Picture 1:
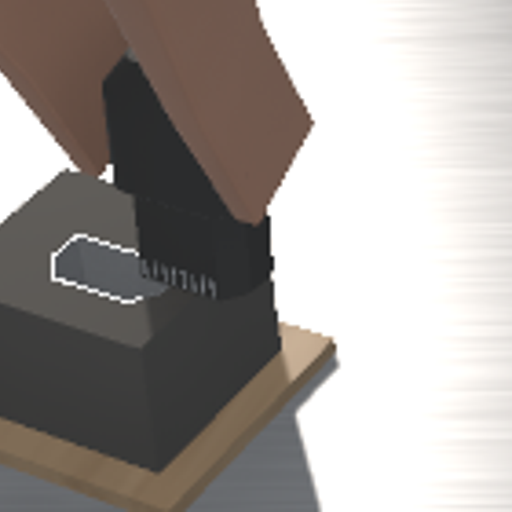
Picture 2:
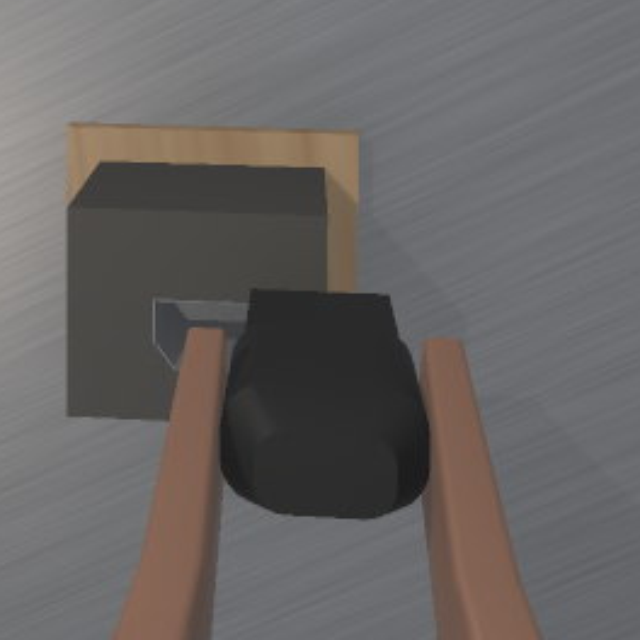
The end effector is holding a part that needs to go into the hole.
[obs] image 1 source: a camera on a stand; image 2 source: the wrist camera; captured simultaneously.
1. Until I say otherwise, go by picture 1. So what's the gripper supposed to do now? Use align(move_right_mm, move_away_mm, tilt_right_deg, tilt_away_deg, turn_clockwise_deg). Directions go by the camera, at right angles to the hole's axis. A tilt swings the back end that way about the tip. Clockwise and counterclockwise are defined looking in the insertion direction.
align(-14.6, 7.9, -2, -2, 0)
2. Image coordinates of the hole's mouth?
(110, 270)
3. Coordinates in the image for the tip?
(200, 273)
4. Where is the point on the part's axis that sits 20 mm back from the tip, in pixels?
(189, 169)
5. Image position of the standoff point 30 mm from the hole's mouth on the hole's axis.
(87, 120)
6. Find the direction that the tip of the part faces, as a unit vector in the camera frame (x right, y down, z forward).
[0.05, 0.93, 0.36]
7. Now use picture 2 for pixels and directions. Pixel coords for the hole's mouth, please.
(222, 336)
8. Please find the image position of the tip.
(319, 324)
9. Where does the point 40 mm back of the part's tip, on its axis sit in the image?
(325, 468)
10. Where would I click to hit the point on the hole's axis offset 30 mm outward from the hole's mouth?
(203, 447)
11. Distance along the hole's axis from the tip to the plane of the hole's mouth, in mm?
2 mm
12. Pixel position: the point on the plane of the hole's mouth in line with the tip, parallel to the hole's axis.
(319, 318)
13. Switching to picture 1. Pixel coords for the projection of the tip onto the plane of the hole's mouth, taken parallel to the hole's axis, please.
(201, 282)
